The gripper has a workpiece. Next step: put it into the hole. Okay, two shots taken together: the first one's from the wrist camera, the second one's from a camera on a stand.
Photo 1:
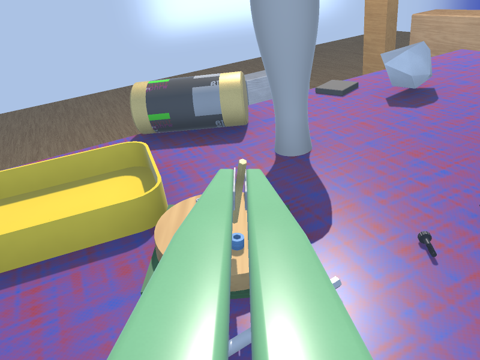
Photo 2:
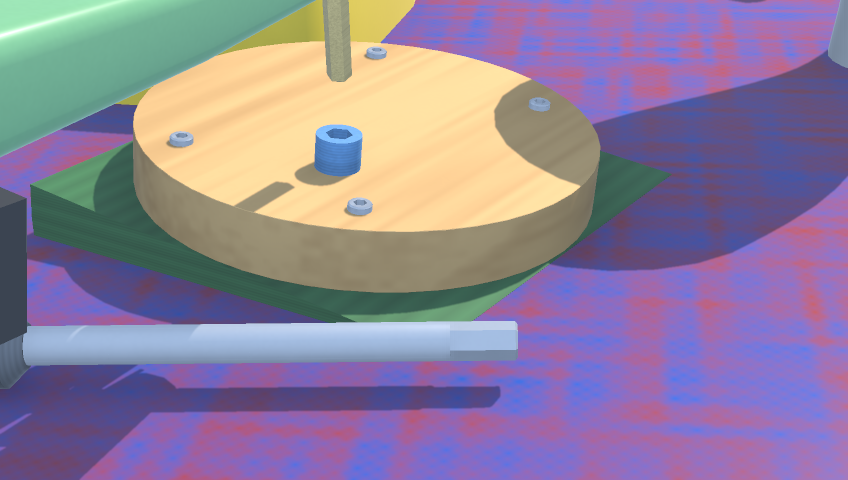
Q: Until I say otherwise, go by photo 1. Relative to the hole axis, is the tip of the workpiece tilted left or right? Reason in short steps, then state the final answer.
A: Tip at [234, 220]
30 mm back along its center line: [239, 183]
If it were straight, that would be at [233, 172]
The difference has a component of 5.8 px right
At about 1.96 px/mm, that's 5.8 / 1.96 = 3.0 mm
Its rear end leans asin(3.0 / 30) = 6° that way, so its tip points left
So: Left

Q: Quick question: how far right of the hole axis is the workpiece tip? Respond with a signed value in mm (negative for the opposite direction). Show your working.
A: Tip at [234, 220], hole at [237, 237]
Gap along the axis ≈ 10.0 mm
Pushed straight in, it lands at [234, 235]
Its miss has a component of 2.8 px left
Scale that way ≈ 1.76 px/mm
Offset = 2.8 / 1.76 = 1.6 mm
So: -1.6

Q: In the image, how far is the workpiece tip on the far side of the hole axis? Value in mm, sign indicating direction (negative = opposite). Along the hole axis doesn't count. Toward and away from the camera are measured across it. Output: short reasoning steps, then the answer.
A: Photo 1: tip at [234, 220], hole at [237, 237]
Photo 2: tip at [339, 75], hole at [339, 133]
Let g be the gap along the axis, d the offset away from photo 1's camera, and s the offset to the right in photo 1
s ≈ -1.6 mm
In photo 1 it looks 8.9 mm out along the axis: 0.8 g + 0.59 d = 8.9
In photo 2 it looks -0.5 mm across the axis (right is positive): 0.56 d + 0.83 s = -0.5
Solving: g = 10.0 mm, d = 1.5 mm
So: 1.5

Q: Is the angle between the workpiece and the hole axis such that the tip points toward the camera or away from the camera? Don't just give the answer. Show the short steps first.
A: If it were straight, the workpiece would be seen about 56° from end-on
It's seen about 39° from end-on
Its rear end leans 56 - 39 = 17° toward the camera, so its tip points away from the camera
So: Away
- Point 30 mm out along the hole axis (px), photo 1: [236, 190]
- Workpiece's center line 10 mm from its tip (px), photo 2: [337, 29]
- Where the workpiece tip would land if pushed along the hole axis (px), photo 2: [336, 128]
